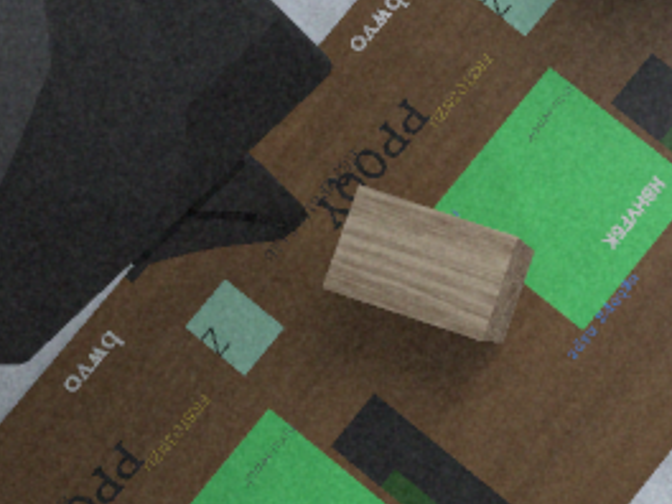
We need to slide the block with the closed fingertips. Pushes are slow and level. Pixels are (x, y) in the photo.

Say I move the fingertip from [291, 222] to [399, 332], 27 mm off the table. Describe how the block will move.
It slides, and turns counterclockwise by about 40° (seen from above).
